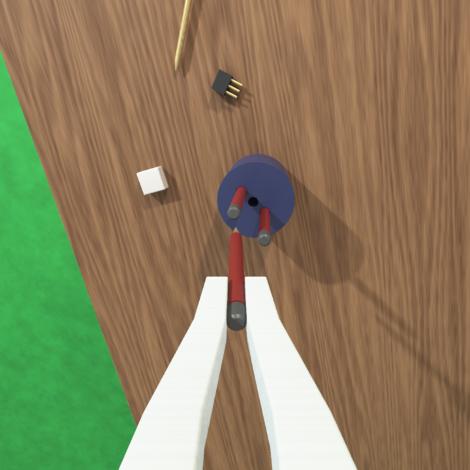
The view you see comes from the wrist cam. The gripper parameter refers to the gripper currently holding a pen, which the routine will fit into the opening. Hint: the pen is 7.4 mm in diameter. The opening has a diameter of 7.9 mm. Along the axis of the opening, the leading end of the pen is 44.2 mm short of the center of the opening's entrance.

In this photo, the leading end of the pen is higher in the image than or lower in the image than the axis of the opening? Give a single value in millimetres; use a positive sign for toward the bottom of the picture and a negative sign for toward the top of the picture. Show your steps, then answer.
Leading end at (235, 227), opening at (253, 202)
Gap along the axis ≈ 44.2 mm
Pushed straight in, it lands at (240, 211)
Its miss has a component of 8.9 px toward the bottom of the picture
Scale that way ≈ 1.29 px/mm
Offset = 8.9 / 1.29 = 6.9 mm
=> +6.9
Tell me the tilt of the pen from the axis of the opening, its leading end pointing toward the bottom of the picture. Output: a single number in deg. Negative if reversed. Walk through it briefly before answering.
Leading end at (235, 227)
50 mm back along its center line: (236, 261)
If it were straight, that would be at (227, 256)
The difference has a component of 5.0 px toward the bottom of the picture
At about 1.85 px/mm, that's 5.0 / 1.85 = 2.7 mm
Its tail end leans asin(2.7 / 50) = 3° that way, so its leading end points toward the top of the picture
=> -3
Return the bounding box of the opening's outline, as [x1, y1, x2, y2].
[248, 197, 258, 207]
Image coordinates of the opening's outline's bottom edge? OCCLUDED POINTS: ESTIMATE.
(253, 207)
